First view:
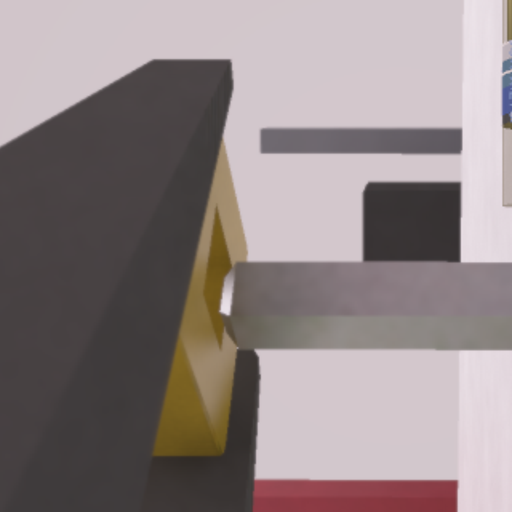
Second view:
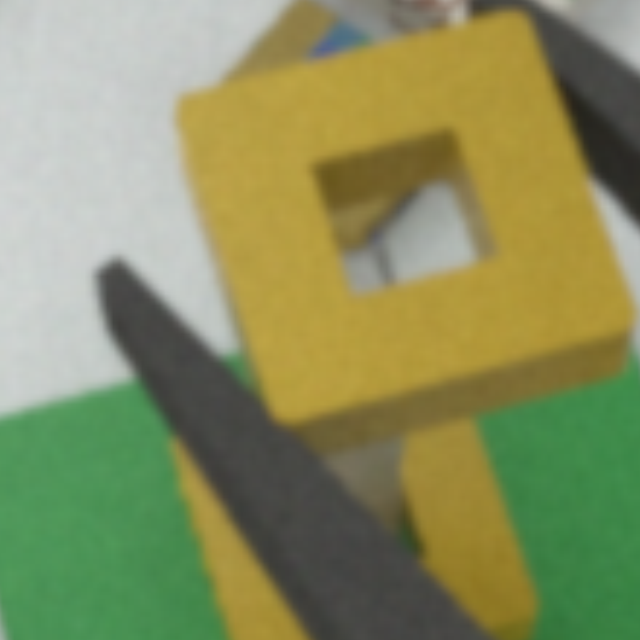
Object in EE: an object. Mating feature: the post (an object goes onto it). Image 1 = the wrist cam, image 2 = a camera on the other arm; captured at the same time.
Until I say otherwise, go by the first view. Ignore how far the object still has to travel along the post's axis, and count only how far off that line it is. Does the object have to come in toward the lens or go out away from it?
out
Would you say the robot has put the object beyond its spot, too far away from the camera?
No
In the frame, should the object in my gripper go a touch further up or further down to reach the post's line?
down
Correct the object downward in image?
Yes
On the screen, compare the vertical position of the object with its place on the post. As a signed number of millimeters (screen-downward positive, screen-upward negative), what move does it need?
+3.1 mm
